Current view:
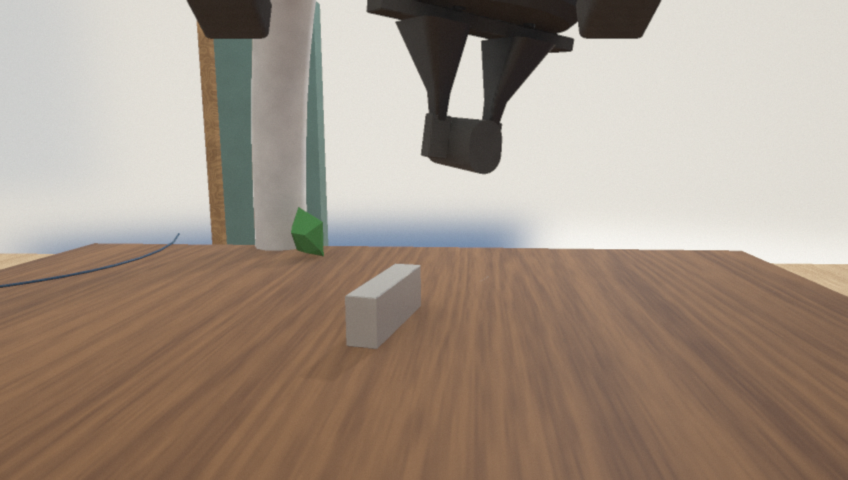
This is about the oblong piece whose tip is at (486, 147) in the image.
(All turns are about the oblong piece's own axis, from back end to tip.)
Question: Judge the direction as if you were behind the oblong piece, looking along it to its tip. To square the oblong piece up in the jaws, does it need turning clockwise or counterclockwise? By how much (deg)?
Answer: counterclockwise, 6°

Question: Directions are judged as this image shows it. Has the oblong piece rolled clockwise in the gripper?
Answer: no

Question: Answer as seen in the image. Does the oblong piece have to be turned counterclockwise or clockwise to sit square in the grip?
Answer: clockwise
